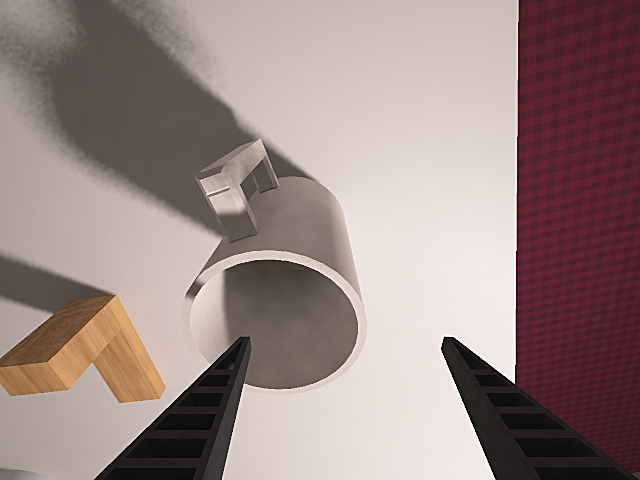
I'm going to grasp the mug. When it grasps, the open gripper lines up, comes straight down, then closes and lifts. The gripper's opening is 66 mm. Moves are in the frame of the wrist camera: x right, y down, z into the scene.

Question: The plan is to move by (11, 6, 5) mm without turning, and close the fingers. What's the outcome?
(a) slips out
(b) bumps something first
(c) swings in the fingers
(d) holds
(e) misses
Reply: e

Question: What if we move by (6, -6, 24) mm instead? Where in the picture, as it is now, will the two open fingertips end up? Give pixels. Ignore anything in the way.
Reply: (278, 310) and (433, 310)

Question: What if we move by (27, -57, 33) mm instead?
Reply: (327, 192) and (472, 193)

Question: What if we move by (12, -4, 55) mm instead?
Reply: (297, 300) and (422, 300)

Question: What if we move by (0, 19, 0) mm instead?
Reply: (250, 398) and (442, 398)
